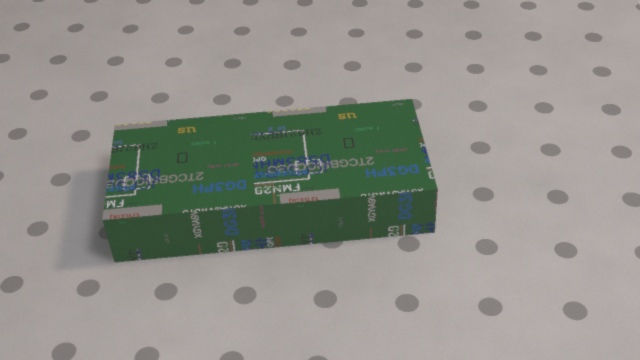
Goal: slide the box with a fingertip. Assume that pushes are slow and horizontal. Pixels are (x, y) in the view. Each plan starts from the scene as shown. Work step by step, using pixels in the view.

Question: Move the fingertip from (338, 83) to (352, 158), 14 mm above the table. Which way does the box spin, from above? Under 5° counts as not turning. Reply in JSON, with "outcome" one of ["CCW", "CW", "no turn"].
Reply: Center of mass: (269, 177)
Looking along the push, its line passes 34 mm left of the center of mass.
Pushing on the left turns it clockwise.
Answer: {"outcome": "CW"}

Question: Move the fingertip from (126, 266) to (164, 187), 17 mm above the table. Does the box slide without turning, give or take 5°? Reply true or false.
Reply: Center of mass: (269, 177)
Looking along the push, its line passes 39 mm left of the center of mass.
Pushing on the left turns it clockwise.
Answer: false

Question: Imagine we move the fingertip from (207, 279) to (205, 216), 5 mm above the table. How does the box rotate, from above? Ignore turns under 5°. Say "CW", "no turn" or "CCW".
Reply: Center of mass: (269, 177)
Looking along the push, its line passes 28 mm left of the center of mass.
Pushing on the left turns it clockwise.
Answer: CW

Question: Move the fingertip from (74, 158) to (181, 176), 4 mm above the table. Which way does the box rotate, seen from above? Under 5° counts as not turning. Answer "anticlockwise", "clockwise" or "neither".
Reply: Center of mass: (269, 177)
The line of the push goes through the center of mass.
That leaves almost no lever to turn it.
Answer: neither

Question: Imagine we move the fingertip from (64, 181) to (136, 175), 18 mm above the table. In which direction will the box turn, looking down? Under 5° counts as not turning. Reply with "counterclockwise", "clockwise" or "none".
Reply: Center of mass: (269, 177)
Looking along the push, its line passes 1 mm left of the center of mass.
That leaves almost no lever to turn it.
Answer: none

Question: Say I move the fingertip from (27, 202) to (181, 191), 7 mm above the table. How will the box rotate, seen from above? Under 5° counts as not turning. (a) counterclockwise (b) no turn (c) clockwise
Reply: Center of mass: (269, 177)
The line of the push goes through the center of mass.
That leaves almost no lever to turn it.
Answer: b
